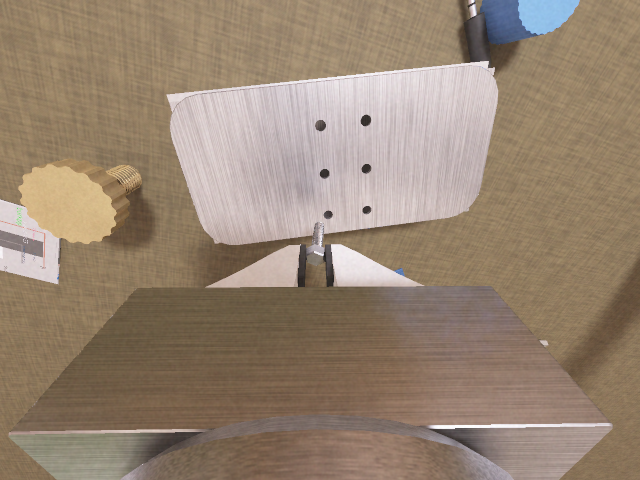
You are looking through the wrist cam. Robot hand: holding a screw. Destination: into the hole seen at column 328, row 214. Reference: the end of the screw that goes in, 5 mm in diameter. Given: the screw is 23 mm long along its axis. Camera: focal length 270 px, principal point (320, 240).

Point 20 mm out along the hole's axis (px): (333, 230)
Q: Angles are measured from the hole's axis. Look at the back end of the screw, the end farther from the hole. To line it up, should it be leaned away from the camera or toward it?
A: Toward it
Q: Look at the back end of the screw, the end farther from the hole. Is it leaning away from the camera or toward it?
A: Away
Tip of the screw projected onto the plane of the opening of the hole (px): (315, 209)
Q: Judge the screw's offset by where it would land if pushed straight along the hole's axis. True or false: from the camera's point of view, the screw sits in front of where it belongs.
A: True
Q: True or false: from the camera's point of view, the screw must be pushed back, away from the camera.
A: True
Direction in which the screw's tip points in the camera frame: [0.08, -0.66, 0.75]
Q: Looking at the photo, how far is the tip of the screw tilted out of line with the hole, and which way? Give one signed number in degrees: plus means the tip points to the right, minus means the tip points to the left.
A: 13.1°
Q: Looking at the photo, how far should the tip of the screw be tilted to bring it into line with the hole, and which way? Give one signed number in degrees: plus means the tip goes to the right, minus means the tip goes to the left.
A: -13.1°
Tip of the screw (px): (319, 225)
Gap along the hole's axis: 21 mm
